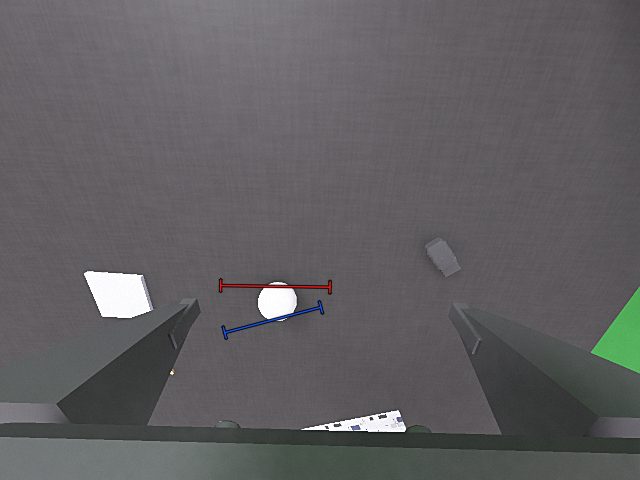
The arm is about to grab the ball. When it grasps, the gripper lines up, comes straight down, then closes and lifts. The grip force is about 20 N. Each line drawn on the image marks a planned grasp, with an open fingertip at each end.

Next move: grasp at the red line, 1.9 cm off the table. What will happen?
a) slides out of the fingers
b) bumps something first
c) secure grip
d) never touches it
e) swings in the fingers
a
